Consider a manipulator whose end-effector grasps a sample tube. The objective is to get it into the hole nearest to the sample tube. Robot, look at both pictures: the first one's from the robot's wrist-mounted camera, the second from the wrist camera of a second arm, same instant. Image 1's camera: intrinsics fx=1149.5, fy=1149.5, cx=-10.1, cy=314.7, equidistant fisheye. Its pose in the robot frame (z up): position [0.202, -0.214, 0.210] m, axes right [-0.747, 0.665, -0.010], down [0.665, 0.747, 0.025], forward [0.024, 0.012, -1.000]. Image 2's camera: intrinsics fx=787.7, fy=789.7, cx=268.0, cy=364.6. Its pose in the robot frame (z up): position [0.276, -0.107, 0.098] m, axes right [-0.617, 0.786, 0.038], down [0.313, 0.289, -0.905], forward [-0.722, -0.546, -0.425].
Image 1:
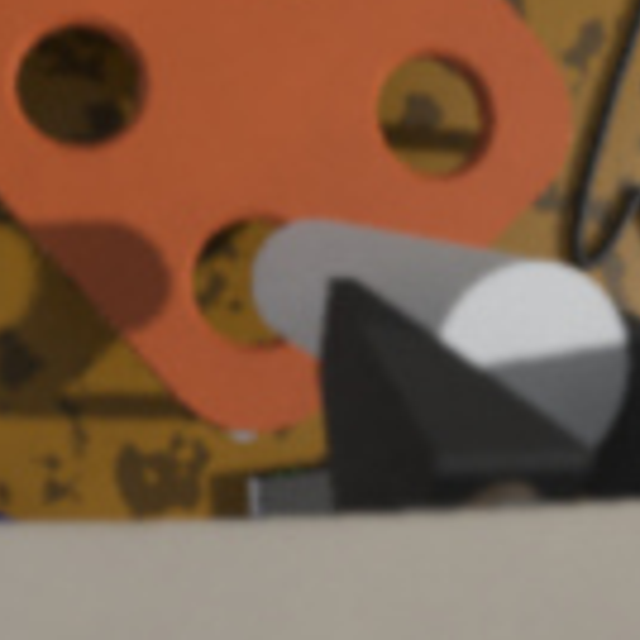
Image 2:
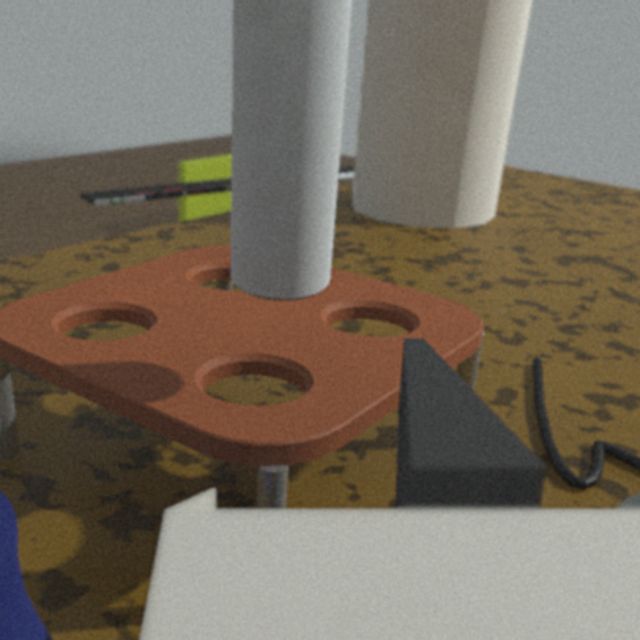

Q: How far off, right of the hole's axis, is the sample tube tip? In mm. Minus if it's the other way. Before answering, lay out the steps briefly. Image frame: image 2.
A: Leading end at [280, 281], hole at [254, 377]
Gap along the axis ≈ 18.7 mm
Pushed straight in, it lands at [275, 376]
Its miss has a component of 21.3 px right
Scale that way ≈ 5.34 px/mm
Offset = 21.3 / 5.34 = 4.0 mm
Answer: 4.0
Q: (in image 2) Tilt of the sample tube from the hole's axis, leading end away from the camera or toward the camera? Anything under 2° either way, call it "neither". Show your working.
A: Leading end at [280, 281]
30 mm back along its center line: [287, 108]
If it were straight, that would be at [288, 104]
The difference has a component of 2.5 px toward the camera
At about 0.8 px/mm, that's 2.5 / 0.8 = 3.1 mm
Its rear end leans asin(3.1 / 30) = 6° that way, so its leading end points away from the camera
Answer: away
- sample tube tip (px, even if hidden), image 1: [311, 280]
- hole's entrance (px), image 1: [254, 281]
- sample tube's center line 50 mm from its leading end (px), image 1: [430, 329]
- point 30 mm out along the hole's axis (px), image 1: [303, 281]
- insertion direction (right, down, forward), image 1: [0.01, -0.03, 1.00]
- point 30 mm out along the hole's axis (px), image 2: [259, 219]
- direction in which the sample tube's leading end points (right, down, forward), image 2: [-0.03, 0.86, 0.52]
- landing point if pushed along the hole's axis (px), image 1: [279, 281]
